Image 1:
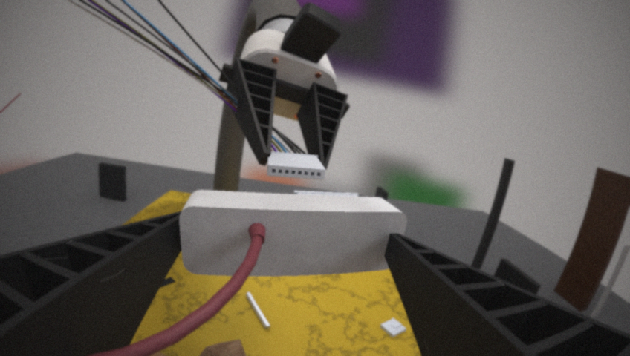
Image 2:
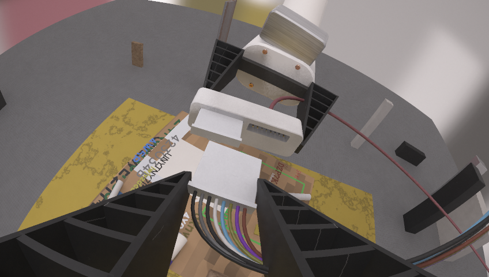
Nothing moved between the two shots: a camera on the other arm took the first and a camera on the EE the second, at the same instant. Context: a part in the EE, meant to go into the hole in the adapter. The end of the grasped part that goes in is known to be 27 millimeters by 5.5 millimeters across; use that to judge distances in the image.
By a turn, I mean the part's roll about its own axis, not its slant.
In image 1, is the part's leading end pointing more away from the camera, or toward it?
Toward
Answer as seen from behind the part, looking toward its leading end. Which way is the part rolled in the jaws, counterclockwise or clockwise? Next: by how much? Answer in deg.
Clockwise, 11.3 deg
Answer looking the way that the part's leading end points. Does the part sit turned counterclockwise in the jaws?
No
